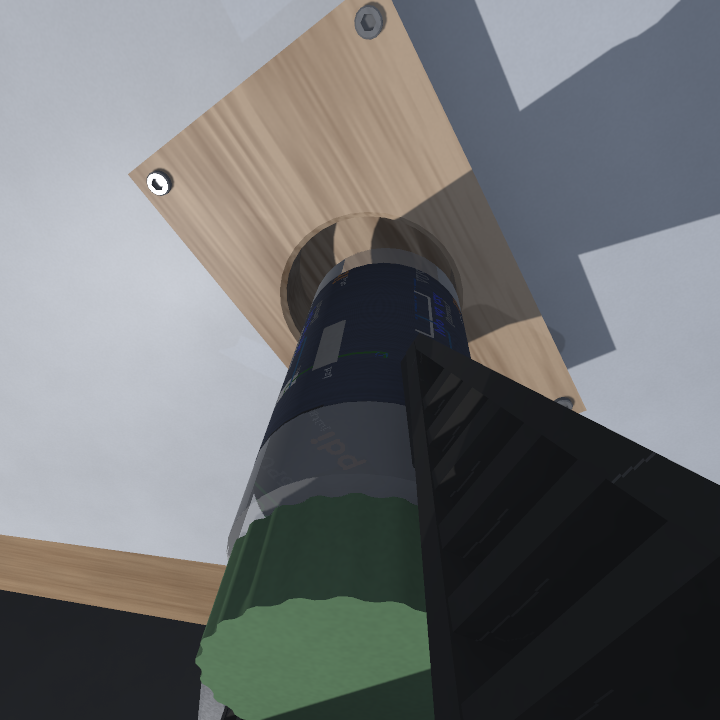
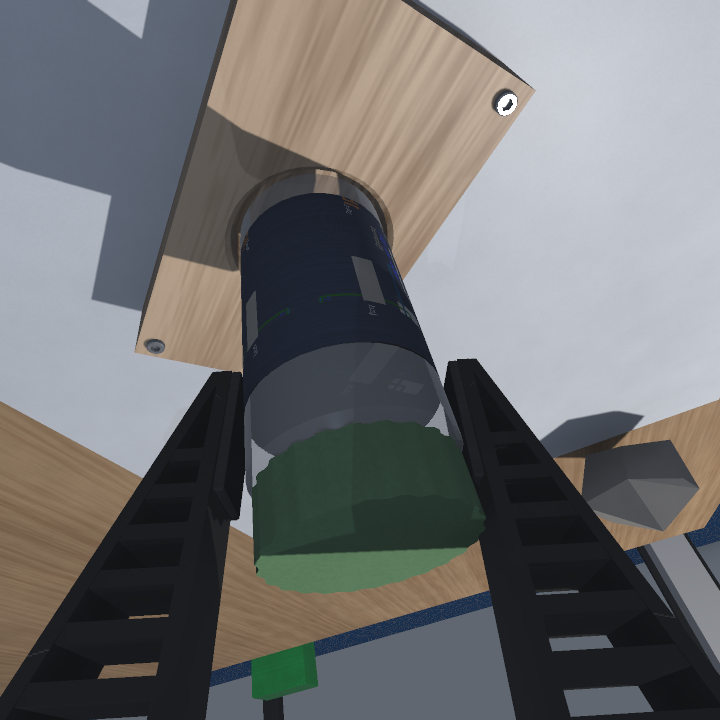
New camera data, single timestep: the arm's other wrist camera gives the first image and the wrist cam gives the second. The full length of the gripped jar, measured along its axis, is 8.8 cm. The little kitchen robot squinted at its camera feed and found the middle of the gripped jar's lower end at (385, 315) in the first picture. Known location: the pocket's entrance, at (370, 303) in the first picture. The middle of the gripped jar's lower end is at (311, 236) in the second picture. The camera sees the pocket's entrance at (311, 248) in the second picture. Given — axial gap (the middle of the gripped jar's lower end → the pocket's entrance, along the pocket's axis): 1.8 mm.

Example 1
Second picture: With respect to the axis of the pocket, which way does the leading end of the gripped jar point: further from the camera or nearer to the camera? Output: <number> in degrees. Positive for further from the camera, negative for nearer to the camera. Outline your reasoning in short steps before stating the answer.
If it were straight, the gripped jar would be seen about 33° from end-on
It's seen about 33° from end-on
Its tail end leans 33 - 33 = 0°
=> 0

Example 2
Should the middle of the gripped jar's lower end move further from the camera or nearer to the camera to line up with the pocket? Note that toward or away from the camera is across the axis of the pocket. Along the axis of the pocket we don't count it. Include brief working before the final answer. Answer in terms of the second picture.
The second picture: leading end at (311, 236), pocket at (311, 248)
The first picture: leading end at (385, 315), pocket at (370, 303)
Let g be the gap along the axis, d the offset away from the second picture's camera, and s the offset to the right in the second picture
s ≈ 0.5 mm
In the second picture it looks -3.0 mm out along the axis: 0.57 g + 0.82 d = -3.0
In the first picture it looks 4.5 mm across the axis (right is positive): -0.95 d - 0.31 s = 4.5
Solving: g = 1.8 mm, d = -4.9 mm
=> further
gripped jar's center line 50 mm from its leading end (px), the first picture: (376, 448)
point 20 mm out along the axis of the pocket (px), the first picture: (365, 342)
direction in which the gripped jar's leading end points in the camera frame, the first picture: [0.08, -0.55, 0.83]
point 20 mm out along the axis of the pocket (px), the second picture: (320, 292)
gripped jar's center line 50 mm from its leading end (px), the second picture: (337, 370)
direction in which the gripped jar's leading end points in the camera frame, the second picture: [-0.18, -0.73, 0.66]
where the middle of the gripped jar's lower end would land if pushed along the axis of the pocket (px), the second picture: (310, 233)
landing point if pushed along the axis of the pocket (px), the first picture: (386, 312)

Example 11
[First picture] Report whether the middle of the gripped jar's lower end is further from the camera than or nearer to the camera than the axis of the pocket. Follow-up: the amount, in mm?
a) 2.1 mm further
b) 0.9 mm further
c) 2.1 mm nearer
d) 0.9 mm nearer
a
